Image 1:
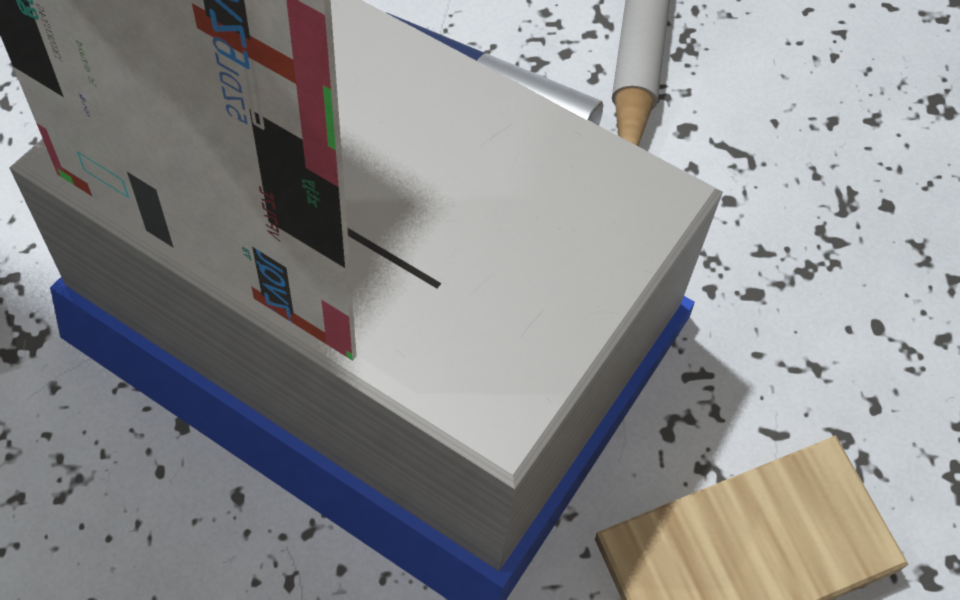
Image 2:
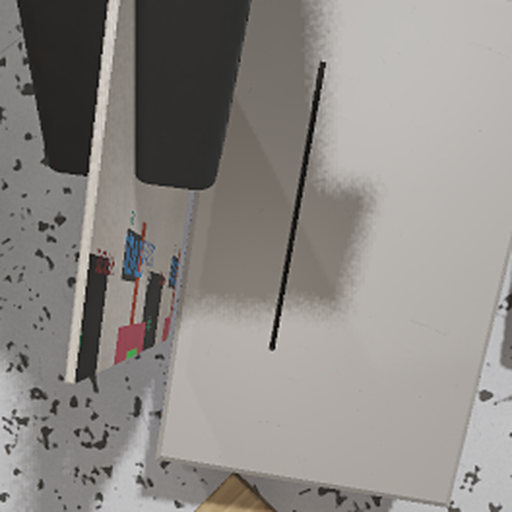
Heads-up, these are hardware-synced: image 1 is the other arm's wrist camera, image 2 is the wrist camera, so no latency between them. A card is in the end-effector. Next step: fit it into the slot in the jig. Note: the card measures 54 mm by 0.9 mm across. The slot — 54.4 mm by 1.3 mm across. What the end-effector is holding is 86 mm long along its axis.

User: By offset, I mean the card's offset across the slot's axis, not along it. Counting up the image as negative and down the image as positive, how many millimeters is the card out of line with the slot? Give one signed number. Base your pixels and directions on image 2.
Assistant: -2.4 mm
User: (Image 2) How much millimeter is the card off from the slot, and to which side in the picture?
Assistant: 20.9 mm to the left
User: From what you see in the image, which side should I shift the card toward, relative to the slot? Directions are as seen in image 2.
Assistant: The right
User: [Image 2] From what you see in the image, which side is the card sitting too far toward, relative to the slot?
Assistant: The left
